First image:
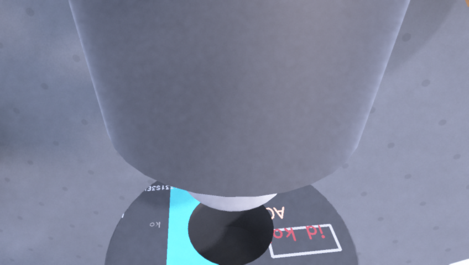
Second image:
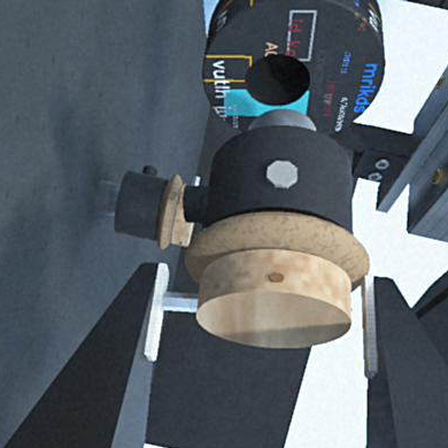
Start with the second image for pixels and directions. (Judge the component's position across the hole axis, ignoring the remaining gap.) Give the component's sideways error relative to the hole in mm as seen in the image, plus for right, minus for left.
+2.2 mm
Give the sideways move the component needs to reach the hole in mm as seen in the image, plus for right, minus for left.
-2.2 mm
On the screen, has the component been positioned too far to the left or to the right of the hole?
It has been positioned too far to the right.
